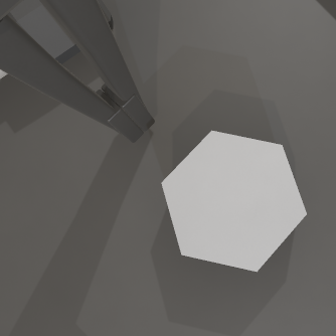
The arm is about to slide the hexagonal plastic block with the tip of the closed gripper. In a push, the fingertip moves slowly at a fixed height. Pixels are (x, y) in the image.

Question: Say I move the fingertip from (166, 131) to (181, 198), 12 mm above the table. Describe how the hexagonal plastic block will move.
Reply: It slides, and turns counterclockwise by about 15° (seen from above).
